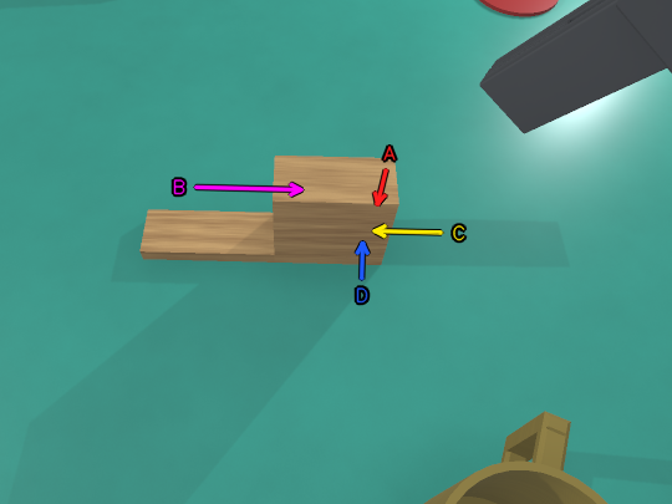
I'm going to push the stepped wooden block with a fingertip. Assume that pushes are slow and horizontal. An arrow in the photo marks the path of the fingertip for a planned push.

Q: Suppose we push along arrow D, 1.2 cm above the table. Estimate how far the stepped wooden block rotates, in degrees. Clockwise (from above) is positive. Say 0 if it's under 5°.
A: -15
